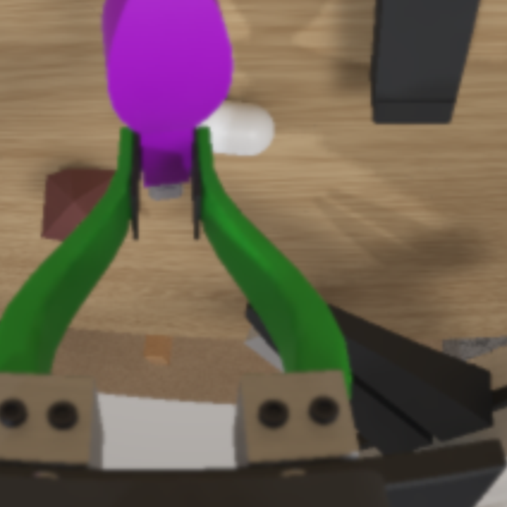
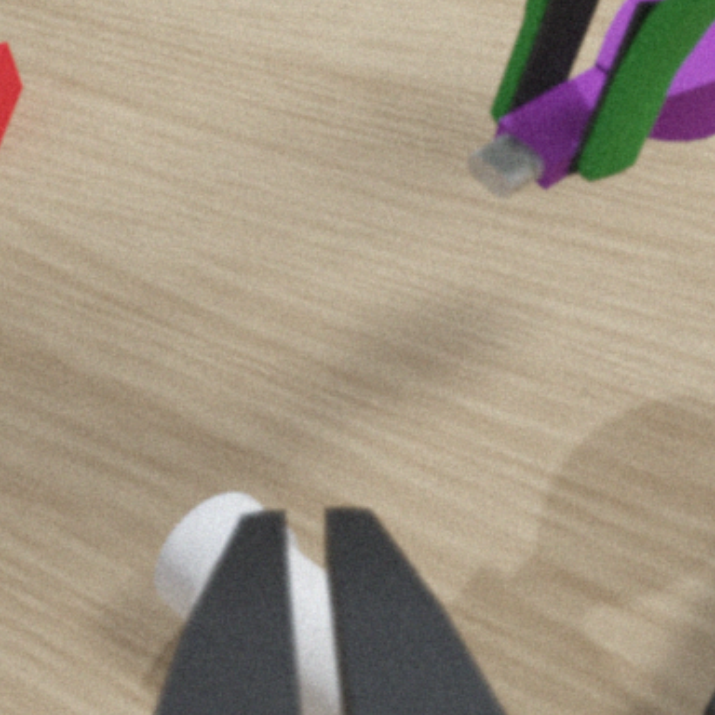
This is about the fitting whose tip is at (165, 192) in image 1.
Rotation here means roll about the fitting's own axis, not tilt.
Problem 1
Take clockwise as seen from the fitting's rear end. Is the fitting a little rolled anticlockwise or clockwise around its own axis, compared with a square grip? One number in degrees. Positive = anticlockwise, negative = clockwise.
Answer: 8

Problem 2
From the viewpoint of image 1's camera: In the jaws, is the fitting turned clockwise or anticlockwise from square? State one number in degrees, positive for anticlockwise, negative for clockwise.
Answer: 8
